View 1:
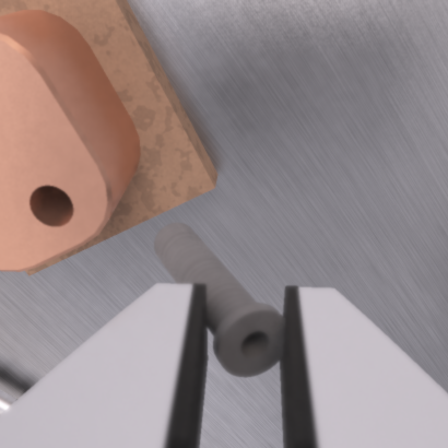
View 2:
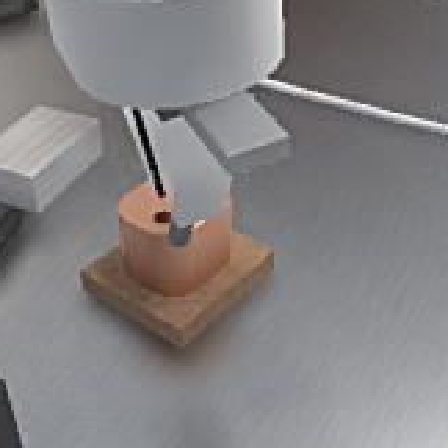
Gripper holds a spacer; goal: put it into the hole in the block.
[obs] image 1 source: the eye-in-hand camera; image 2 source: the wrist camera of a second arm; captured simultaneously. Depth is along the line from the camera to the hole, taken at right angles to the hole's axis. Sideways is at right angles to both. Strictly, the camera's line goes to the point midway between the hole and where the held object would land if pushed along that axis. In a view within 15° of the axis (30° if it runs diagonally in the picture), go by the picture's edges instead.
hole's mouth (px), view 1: (51, 206)
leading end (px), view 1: (175, 243)
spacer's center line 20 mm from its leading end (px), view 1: (216, 296)
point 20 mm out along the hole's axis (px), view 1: (13, 253)
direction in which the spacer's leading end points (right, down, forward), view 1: [-0.41, -0.51, 0.76]
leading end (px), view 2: (178, 237)
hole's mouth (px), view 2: (163, 217)
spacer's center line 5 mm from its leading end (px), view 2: (180, 230)
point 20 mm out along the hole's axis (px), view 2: (160, 171)
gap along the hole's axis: 8.4 mm
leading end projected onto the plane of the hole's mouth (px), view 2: (180, 256)
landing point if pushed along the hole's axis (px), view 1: (180, 224)
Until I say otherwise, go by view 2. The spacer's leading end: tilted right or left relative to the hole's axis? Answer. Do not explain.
left
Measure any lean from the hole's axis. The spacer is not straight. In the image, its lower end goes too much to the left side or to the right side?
left
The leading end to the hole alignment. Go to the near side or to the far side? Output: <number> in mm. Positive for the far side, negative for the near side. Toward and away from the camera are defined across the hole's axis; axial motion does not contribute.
23.3
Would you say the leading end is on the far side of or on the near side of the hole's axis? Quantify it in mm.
23.3 mm to the near side
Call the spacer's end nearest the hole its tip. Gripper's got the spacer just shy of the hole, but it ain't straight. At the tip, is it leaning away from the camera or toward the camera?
Away
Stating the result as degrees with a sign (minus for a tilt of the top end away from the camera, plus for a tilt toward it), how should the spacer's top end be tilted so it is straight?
-24.0°
